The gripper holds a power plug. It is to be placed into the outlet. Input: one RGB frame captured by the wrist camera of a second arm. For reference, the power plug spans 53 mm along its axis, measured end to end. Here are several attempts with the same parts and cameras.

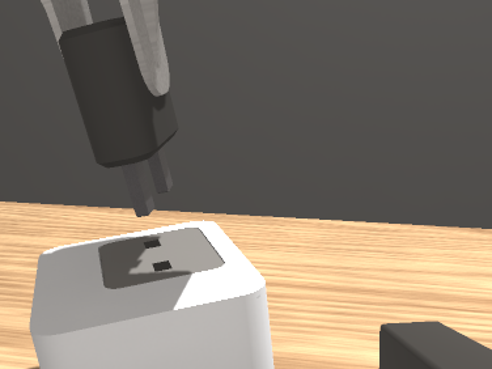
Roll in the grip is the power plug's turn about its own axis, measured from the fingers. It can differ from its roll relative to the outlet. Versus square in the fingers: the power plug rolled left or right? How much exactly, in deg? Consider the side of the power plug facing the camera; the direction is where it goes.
0.0°
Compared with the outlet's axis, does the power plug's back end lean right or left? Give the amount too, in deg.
Left, 6.2°
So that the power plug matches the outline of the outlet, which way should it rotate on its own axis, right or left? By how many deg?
Right, 24.3°
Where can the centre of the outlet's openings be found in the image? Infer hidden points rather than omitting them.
(156, 254)
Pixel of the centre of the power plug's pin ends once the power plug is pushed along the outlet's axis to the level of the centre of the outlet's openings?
(164, 247)

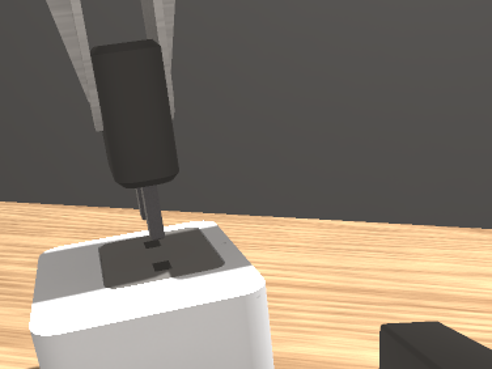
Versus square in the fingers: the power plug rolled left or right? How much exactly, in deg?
0.0°
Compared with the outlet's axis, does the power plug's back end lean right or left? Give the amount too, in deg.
0.0°
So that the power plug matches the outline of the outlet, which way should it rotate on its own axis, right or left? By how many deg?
0.0°
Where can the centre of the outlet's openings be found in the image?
(156, 254)
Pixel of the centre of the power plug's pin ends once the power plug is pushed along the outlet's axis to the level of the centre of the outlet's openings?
(156, 254)

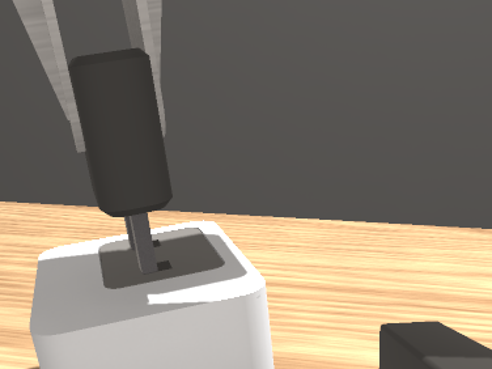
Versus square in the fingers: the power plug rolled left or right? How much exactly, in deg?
0.0°
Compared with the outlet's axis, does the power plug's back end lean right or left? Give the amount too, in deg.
Left, 0.6°
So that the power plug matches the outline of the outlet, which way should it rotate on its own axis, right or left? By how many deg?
Left, 1.5°
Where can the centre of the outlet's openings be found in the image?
(156, 254)
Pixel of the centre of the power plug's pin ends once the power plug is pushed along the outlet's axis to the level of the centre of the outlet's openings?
(147, 282)

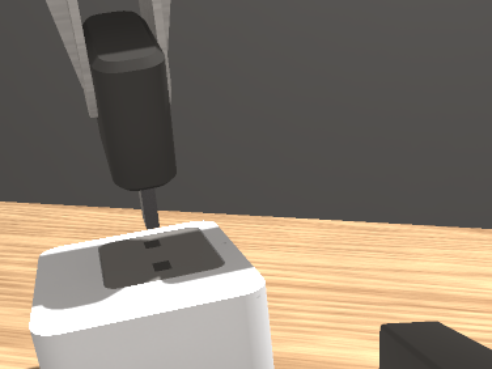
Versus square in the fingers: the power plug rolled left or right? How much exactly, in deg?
Right, 0.1°
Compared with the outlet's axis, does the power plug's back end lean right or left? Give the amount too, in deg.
Right, 1.1°
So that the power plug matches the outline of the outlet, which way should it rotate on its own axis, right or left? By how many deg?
Left, 0.9°
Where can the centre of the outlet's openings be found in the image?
(156, 254)
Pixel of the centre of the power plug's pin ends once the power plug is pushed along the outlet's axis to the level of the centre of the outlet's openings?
(152, 246)

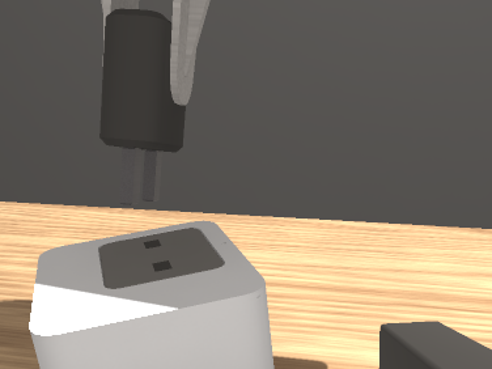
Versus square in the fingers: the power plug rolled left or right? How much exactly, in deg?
0.0°
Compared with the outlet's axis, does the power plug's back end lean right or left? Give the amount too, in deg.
Right, 13.4°
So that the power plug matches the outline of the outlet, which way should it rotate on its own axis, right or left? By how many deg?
Right, 23.4°
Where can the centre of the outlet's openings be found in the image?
(156, 254)
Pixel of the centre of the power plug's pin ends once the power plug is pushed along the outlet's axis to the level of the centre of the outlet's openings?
(148, 248)

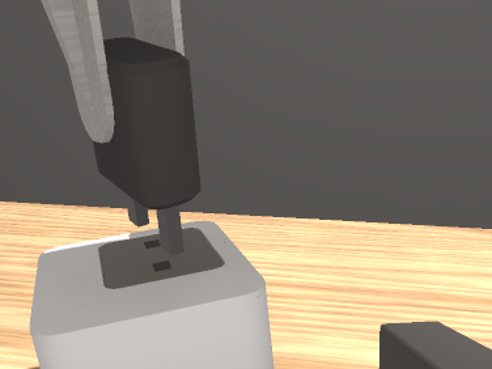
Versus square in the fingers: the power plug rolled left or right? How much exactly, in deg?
Right, 0.2°
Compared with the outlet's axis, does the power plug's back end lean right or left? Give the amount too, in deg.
Right, 1.4°
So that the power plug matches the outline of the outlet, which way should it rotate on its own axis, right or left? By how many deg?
Left, 17.3°
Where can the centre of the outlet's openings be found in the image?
(156, 254)
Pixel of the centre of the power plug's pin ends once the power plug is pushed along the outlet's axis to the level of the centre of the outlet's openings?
(159, 262)

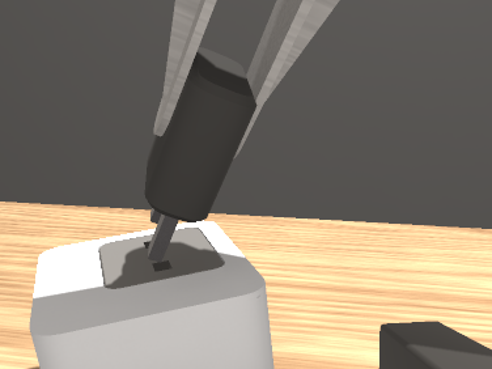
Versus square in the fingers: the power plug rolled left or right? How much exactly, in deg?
0.0°
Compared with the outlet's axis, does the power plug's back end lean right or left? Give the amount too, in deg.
Right, 27.4°
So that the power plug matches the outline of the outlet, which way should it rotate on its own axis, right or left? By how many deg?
Right, 8.1°
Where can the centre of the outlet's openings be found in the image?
(156, 254)
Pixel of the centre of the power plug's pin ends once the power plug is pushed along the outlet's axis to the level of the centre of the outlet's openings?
(158, 258)

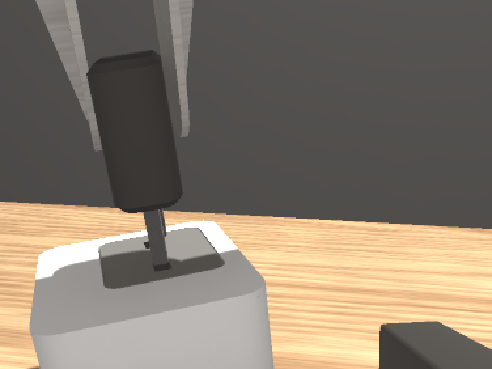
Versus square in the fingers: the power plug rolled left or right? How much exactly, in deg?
Left, 8.1°
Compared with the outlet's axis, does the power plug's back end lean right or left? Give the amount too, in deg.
Left, 1.0°
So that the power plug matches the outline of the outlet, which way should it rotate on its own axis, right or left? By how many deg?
Right, 8.1°
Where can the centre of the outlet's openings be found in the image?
(156, 254)
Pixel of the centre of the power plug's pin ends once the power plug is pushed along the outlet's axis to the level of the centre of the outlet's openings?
(163, 265)
